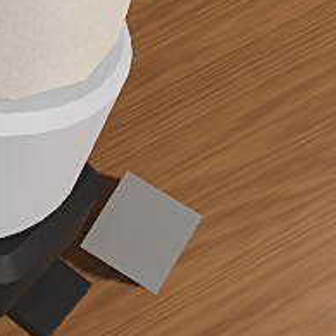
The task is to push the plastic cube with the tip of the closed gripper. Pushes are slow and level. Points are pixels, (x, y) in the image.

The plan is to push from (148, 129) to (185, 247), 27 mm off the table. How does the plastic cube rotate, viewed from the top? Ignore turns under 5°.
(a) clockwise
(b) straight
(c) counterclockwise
a
